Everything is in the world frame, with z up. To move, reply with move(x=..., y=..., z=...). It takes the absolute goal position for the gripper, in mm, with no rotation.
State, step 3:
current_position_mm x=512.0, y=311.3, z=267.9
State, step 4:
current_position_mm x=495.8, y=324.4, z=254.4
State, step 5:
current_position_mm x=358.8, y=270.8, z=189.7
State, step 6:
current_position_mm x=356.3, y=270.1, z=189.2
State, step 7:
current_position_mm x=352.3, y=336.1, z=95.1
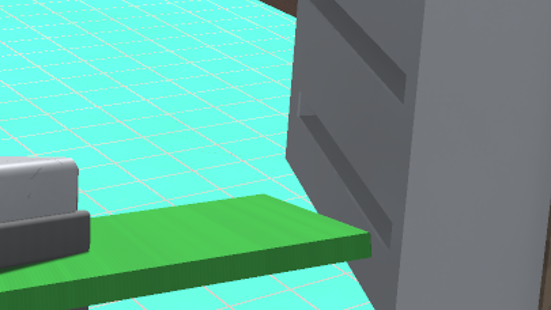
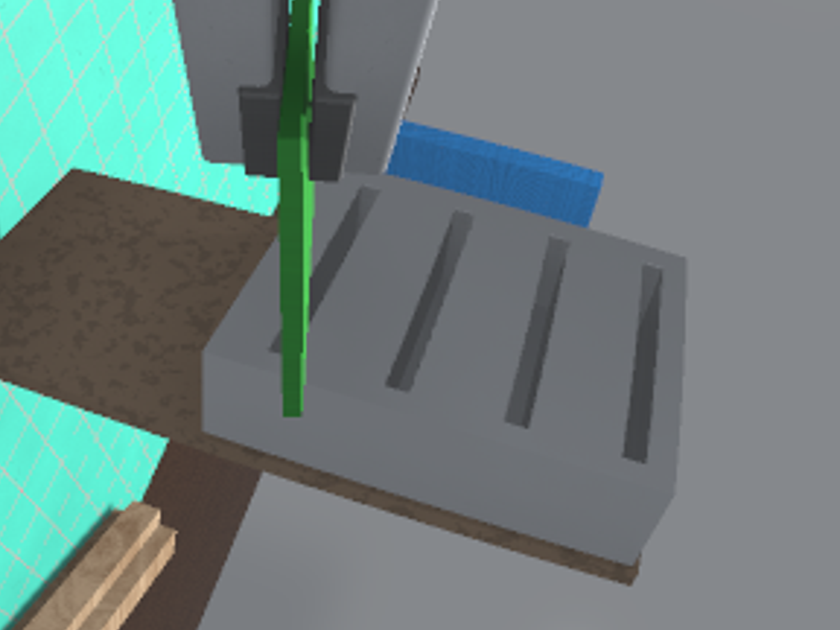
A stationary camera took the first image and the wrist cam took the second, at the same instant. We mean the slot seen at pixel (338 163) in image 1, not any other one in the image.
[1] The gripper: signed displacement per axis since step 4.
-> x=-143.5, y=11.7, z=-159.3
